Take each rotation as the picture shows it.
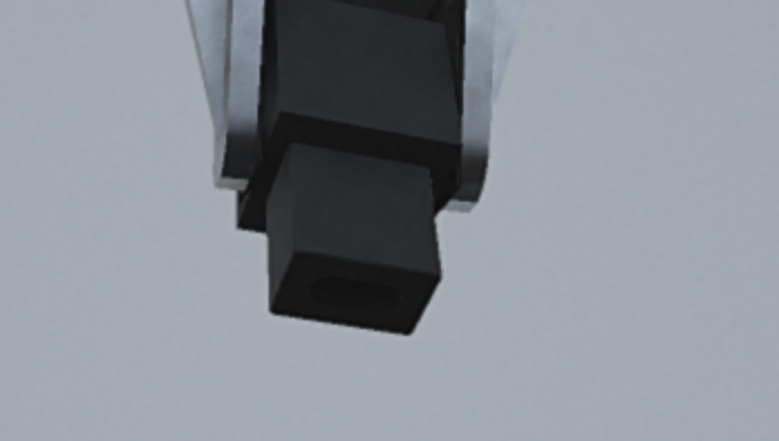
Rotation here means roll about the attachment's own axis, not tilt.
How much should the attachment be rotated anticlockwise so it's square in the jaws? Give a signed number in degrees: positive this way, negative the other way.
+6
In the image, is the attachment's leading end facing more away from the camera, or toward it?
toward
